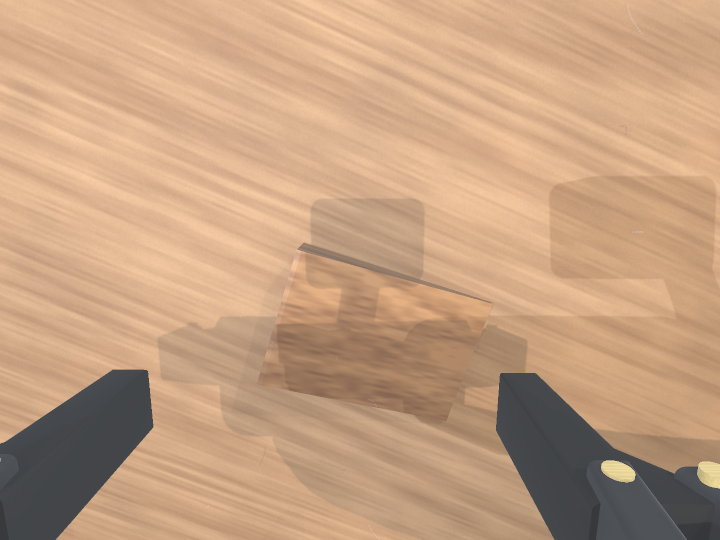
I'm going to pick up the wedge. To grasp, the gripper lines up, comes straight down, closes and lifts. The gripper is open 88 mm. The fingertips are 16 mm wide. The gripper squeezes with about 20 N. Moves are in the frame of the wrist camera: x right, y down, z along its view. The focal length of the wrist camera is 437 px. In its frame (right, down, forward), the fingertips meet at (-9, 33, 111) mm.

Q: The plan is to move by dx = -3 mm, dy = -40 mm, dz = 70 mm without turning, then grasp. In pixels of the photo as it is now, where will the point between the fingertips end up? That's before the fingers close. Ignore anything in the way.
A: (329, 254)

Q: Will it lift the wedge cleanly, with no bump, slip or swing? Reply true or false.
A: false
